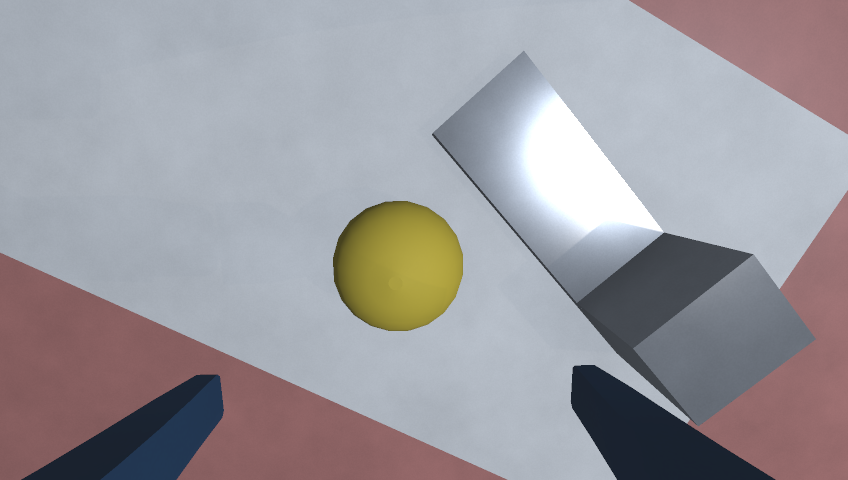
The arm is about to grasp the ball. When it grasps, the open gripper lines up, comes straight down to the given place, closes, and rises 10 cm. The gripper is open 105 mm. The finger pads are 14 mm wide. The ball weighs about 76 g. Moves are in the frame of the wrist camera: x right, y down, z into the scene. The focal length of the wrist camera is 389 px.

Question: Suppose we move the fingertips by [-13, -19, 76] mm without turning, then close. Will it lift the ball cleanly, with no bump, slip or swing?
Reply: Yes.

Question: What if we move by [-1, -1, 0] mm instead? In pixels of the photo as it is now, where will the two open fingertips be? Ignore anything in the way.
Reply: [219, 389] and [568, 380]

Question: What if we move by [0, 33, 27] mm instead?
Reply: [260, 453] and [544, 445]
